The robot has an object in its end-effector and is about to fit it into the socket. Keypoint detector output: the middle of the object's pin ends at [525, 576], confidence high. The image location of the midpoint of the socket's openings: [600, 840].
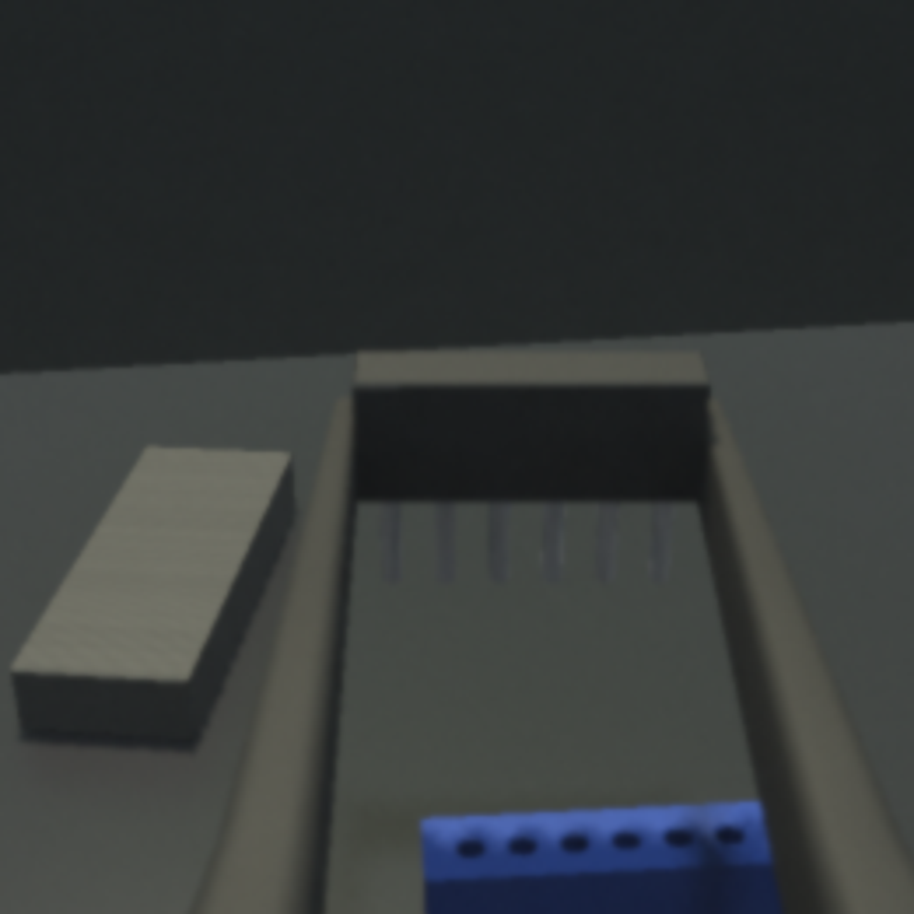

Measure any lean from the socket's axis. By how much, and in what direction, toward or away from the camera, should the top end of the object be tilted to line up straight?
3° away from the camera

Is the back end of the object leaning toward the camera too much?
Yes

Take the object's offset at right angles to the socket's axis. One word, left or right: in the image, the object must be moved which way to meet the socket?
right

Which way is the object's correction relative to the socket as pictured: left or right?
Right

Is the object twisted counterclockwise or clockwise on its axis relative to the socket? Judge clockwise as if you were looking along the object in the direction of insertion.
clockwise

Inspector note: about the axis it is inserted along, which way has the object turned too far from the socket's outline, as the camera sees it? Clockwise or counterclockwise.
clockwise

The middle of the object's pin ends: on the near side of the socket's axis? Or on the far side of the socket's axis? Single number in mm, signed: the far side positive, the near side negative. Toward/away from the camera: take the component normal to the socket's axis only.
8.7

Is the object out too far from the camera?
Yes

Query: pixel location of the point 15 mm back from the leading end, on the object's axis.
[528, 441]

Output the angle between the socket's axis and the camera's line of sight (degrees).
51 deg

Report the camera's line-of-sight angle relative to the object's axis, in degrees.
55 deg

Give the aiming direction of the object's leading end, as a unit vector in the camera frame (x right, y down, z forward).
[0.00, 0.85, 0.52]

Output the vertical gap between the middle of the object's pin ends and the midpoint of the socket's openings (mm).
24.5 mm

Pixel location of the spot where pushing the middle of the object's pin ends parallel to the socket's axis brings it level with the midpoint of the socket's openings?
[525, 783]
